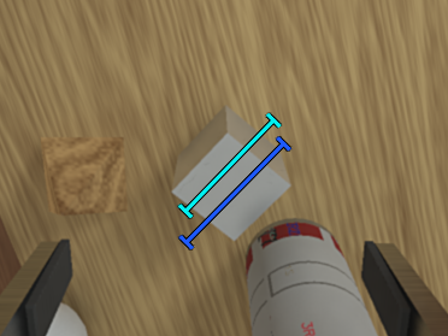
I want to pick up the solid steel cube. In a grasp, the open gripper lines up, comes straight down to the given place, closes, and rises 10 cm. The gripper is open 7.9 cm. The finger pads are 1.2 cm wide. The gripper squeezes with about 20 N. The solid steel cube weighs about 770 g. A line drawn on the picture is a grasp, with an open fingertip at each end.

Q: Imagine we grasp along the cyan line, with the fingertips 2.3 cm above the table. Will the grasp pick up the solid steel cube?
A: Yes.
